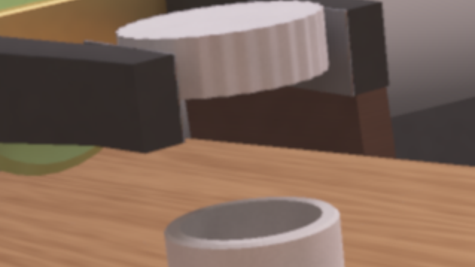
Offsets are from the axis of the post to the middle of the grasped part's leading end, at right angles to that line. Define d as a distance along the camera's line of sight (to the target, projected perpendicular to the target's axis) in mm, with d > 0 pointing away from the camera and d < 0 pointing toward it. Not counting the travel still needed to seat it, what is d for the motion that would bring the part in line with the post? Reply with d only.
-5.2
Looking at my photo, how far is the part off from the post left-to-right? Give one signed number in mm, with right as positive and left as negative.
-2.1 mm
